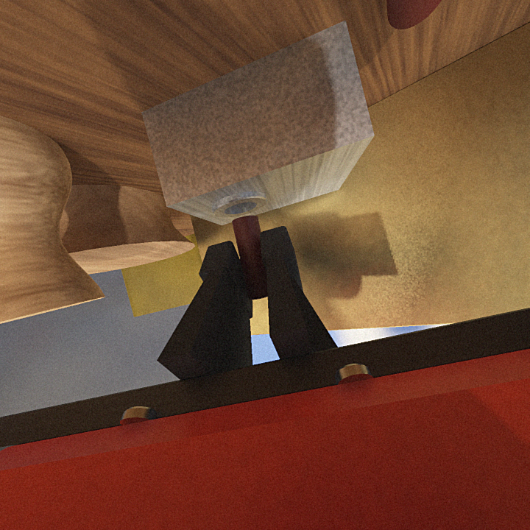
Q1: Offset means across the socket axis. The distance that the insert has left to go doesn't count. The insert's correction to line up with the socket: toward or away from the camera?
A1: Toward

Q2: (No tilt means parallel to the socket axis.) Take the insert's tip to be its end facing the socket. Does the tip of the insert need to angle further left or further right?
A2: Further left

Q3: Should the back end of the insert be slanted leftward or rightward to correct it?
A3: It should be slanted rightward.
